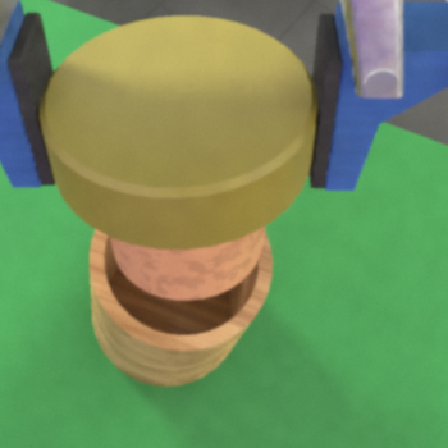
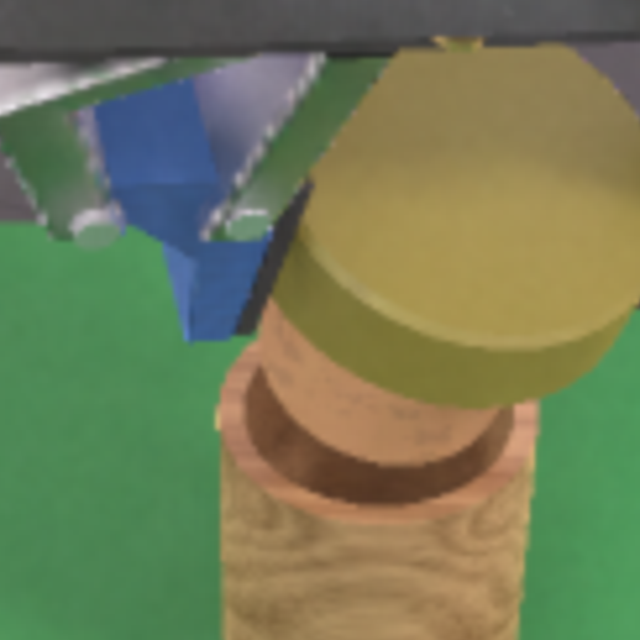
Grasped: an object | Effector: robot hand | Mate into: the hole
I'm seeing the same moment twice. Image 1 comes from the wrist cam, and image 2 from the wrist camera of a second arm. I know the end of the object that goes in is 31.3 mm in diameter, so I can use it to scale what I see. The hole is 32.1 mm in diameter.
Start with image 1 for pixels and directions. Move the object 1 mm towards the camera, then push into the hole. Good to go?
Not yet. Tilt the object's rear end 12° right and 15° towards the camera, pivoting on its bottom. Then make that move, and push it straight in.
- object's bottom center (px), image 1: (188, 236)
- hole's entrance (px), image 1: (182, 257)
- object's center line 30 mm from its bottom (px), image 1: (180, 122)
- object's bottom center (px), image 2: (382, 355)
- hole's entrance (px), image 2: (378, 409)
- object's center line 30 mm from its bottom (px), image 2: (456, 203)
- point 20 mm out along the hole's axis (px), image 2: (383, 281)
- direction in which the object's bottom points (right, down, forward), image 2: [-0.23, 0.48, 0.85]
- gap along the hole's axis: 10 mm
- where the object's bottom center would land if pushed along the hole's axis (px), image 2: (380, 414)
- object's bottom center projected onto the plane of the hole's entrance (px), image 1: (183, 253)
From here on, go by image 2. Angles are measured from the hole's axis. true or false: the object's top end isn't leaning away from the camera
true
